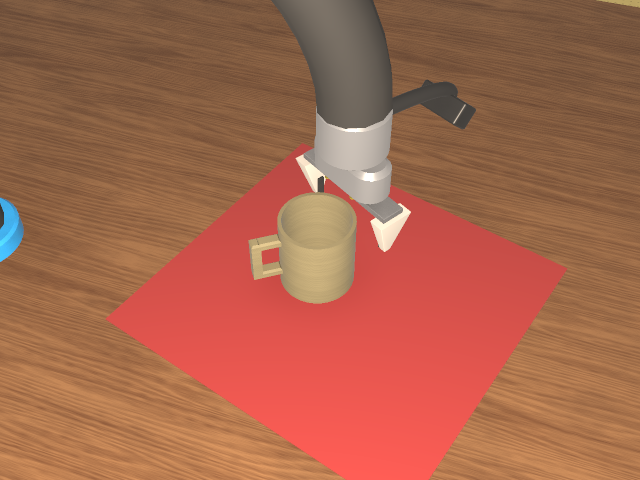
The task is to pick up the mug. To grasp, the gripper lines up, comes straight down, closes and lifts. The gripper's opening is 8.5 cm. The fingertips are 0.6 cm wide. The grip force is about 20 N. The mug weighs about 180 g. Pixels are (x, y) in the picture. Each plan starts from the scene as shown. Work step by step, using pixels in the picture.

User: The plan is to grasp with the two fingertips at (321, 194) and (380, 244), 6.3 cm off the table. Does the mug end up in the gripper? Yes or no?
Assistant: Way in: clear.
The fingers overlap it by 1.4 cm from their tips.
They meet a corner or a slope.
That's too steep for friction to hold.
Answer: No

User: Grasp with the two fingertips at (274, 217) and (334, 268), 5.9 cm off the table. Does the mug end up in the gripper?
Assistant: Way in: clear.
The fingers overlap it by 1.9 cm from their tips.
Width at the pads: 6.6 cm
Once gripped, the pads press on it about 20° from head-on.
Weight: about 180 g
Center of mass: (310, 253), 1.2 cm horizontally from the middle of where it's gripped
The pads can hold that.
Answer: Yes.

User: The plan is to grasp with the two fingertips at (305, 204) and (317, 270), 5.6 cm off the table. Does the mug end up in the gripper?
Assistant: Way in: clear.
The fingers overlap it by 2.1 cm from their tips.
Width at the pads: 7.1 cm
Once gripped, the pads press on it about 10° from head-on.
Weight: about 180 g
Center of mass: (310, 253), 0.4 cm horizontally from the middle of where it's gripped
The pads can hold that.
Answer: Yes.

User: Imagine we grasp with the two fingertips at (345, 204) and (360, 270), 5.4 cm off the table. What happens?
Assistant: Way in: clear.
The fingers overlap it by 2.4 cm from their tips.
They meet a corner or a slope.
That's too steep for friction to hold.
Answer: It slips out as the fingers close.

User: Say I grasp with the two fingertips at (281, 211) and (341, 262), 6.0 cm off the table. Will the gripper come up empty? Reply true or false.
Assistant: Way in: clear.
The fingers overlap it by 1.8 cm from their tips.
Width at the pads: 7.1 cm
Once gripped, the pads press on it about 10° from head-on.
Weight: about 180 g
Center of mass: (310, 253), 0.3 cm horizontally from the middle of where it's gripped
The pads can hold that.
Answer: false

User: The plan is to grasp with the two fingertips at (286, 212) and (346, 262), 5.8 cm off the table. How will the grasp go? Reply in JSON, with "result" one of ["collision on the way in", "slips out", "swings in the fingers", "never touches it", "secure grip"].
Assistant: Way in: clear.
The fingers overlap it by 1.9 cm from their tips.
Width at the pads: 7.1 cm
Once gripped, the pads press on it head-on.
Weight: about 180 g
Center of mass: (310, 253), 0.4 cm horizontally from the middle of where it's gripped
The pads can hold that.
Answer: {"result": "secure grip"}
